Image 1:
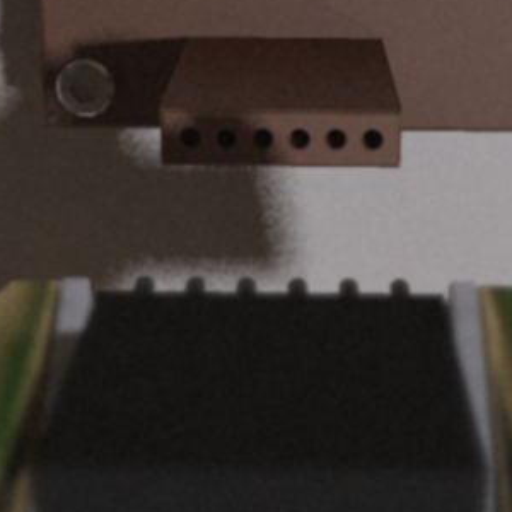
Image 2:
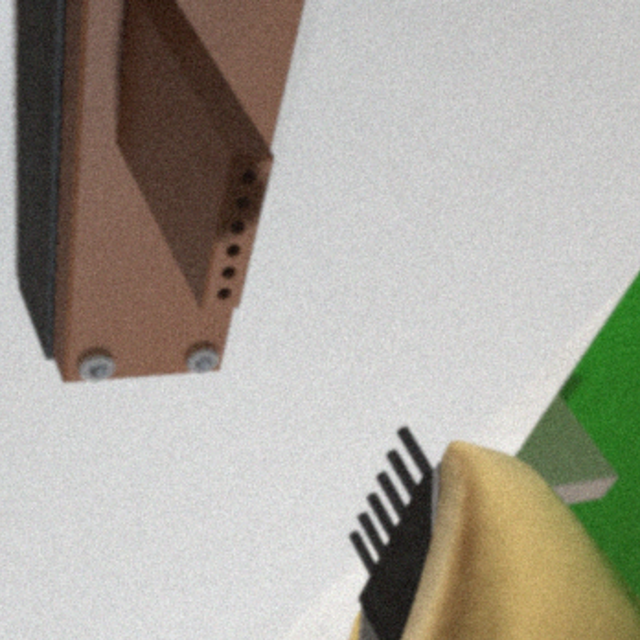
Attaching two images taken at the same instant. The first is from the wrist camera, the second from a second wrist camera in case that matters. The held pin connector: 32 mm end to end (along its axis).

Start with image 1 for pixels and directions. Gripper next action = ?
It's lined up and straight, so guide it straight in.

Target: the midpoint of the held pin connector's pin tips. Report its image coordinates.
(272, 286)

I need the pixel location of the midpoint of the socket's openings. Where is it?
(280, 139)

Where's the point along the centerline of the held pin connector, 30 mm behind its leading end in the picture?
(260, 492)

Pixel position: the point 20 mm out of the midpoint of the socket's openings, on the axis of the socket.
(277, 198)

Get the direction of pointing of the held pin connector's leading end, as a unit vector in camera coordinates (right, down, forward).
[0.01, -0.36, 0.93]

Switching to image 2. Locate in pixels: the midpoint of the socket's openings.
(236, 239)

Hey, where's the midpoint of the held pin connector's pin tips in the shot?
(376, 485)

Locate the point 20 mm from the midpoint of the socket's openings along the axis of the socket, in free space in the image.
(296, 346)

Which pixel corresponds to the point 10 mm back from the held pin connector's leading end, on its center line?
(417, 558)

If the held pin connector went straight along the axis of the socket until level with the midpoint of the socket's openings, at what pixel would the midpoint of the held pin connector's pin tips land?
(237, 239)

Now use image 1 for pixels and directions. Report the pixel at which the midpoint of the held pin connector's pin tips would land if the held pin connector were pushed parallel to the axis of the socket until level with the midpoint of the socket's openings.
(280, 137)
